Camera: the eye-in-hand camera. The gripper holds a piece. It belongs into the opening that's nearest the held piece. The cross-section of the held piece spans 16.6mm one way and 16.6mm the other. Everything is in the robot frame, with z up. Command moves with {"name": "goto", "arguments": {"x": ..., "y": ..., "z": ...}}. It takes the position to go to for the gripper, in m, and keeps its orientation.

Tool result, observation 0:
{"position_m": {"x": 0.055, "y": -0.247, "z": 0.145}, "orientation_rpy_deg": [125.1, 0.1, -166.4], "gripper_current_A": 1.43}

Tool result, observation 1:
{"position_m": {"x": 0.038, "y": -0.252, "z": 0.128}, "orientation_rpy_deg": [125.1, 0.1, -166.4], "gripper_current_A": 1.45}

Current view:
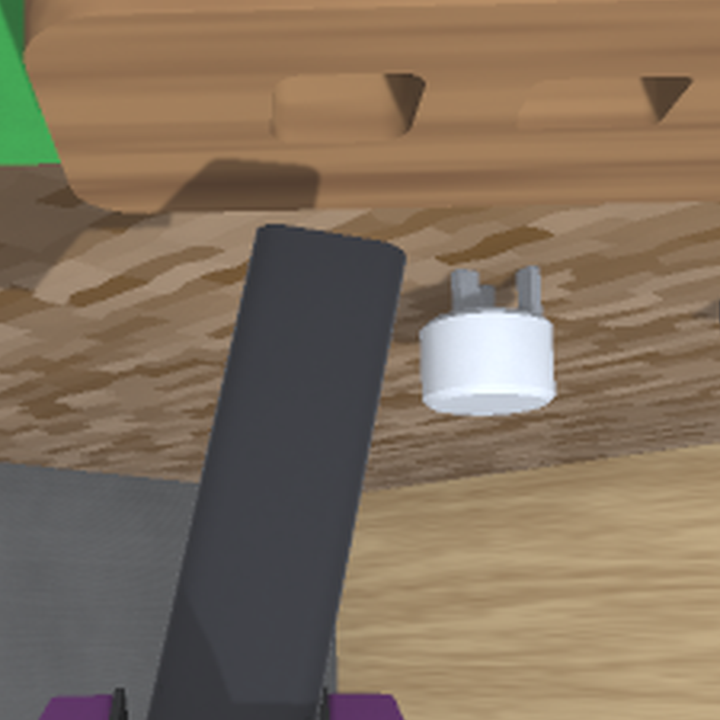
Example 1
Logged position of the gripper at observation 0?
{"x": 0.055, "y": -0.247, "z": 0.145}
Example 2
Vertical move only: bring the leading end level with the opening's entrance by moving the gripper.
{"name": "goto", "arguments": {"x": 0.038, "y": -0.252, "z": 0.108}}
